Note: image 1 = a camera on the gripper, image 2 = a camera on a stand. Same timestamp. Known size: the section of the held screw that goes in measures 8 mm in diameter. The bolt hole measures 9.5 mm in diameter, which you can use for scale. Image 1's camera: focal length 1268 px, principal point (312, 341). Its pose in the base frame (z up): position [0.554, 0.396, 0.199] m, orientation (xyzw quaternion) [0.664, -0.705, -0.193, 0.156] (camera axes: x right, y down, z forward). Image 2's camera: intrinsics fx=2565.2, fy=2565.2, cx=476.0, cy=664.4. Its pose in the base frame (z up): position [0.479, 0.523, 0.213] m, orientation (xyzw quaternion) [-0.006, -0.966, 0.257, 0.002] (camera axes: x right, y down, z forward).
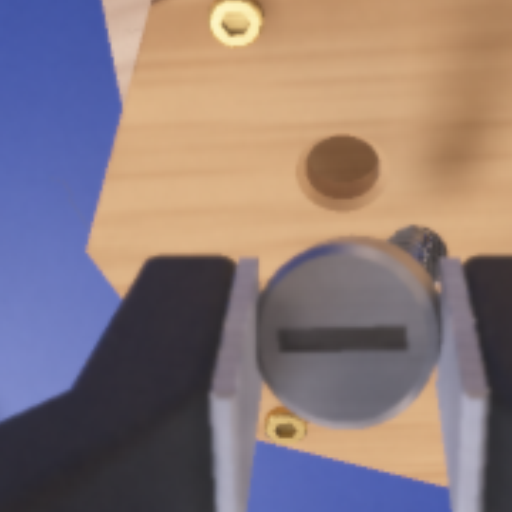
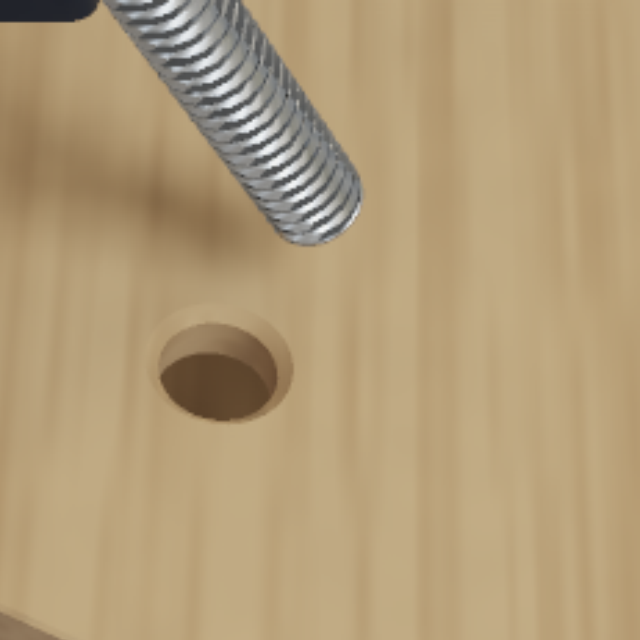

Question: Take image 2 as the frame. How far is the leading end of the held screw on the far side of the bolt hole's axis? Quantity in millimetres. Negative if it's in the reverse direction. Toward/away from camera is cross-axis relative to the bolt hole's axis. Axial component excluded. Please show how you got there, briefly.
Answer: Image 2: tip at (318, 204), bolt hole at (219, 363)
Image 1: tip at (417, 256), bolt hole at (342, 172)
Let g be the gap along the axis, d the offset away from image 2's camera, and s the offset to the right in image 2
s ≈ 5.1 mm
In image 2 it looks 13.5 mm out along the axis: 0.6 g + 0.8 d - 0.02 s = 13.5
In image 1 it looks 9.2 mm across the axis (right is positive): 1.0 d - 0.06 s = 9.2
Solving: g = 10.0 mm, d = 9.5 mm
Answer: +9.5
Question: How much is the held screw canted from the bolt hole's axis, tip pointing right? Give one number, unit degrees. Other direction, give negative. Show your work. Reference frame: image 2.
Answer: Tip at (318, 204)
20 mm back along its center line: (215, 60)
If it were straight, that would be at (358, 23)
The difference has a component of 133.2 px left
At about 14.26 px/mm, that's 133.2 / 14.26 = 9.3 mm
Its rear end leans asin(9.3 / 20) = 28° that way, so its tip points right
Answer: +28
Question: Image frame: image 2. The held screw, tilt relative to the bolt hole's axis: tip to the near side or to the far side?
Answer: far side
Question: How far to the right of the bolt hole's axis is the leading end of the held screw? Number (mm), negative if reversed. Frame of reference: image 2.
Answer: +5.1
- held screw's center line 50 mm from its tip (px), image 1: (353, 327)
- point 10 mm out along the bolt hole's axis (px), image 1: (342, 217)
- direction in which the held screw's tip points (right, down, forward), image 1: [0.19, -0.18, 0.97]
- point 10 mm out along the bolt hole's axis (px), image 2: (234, 284)
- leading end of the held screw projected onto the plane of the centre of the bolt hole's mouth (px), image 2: (301, 283)
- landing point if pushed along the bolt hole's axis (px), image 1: (414, 211)
